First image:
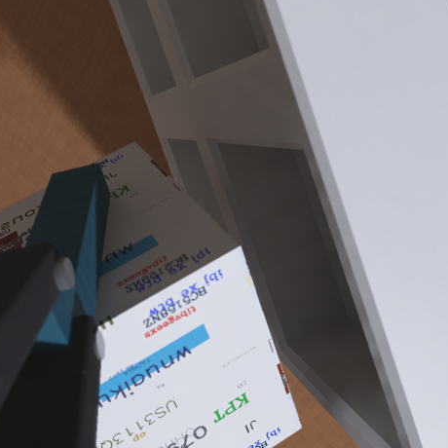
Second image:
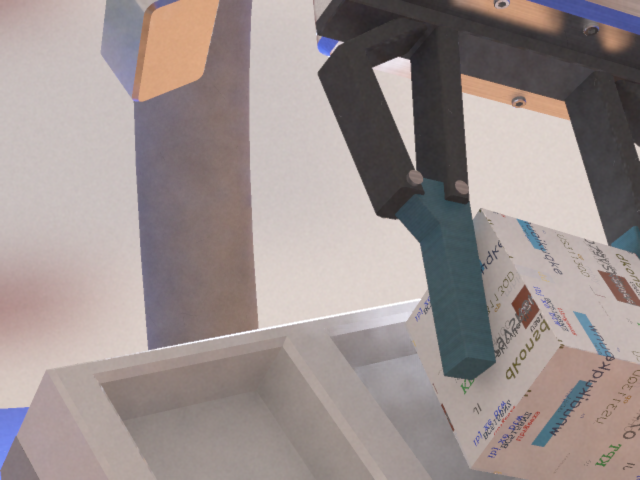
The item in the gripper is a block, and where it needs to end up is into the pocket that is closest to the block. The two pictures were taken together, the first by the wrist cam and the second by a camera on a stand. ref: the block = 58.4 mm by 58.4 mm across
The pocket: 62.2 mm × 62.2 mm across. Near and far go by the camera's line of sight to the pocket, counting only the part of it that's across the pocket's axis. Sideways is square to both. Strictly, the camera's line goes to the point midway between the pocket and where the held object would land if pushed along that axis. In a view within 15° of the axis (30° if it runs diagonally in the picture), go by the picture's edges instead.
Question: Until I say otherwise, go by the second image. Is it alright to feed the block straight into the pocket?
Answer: No. Tilt the block's tail end 8° closer to the camera, pivoting on its leading end. Roll it 23° counterclockwise, as seen from its tail end. Shift the block 16.1 mm left and 8.5 mm farther from the camera. Then push it straight in.
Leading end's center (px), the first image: (212, 274)
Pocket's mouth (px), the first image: (288, 276)
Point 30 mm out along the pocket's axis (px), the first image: (166, 327)
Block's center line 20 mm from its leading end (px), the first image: (144, 313)
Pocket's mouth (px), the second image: (461, 392)
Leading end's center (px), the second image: (517, 410)
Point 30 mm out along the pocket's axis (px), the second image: (510, 326)
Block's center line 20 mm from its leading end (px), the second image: (553, 360)
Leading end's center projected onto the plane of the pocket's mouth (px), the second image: (494, 439)
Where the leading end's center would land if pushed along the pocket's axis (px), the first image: (260, 254)
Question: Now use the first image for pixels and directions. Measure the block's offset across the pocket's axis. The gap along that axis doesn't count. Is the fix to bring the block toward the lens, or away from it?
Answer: Toward the lens, 16.7 mm.
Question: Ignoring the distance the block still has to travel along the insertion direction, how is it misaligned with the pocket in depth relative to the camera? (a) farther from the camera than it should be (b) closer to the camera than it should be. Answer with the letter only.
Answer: a
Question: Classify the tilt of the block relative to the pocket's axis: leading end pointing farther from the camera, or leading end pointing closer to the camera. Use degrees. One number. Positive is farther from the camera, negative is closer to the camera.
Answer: +2
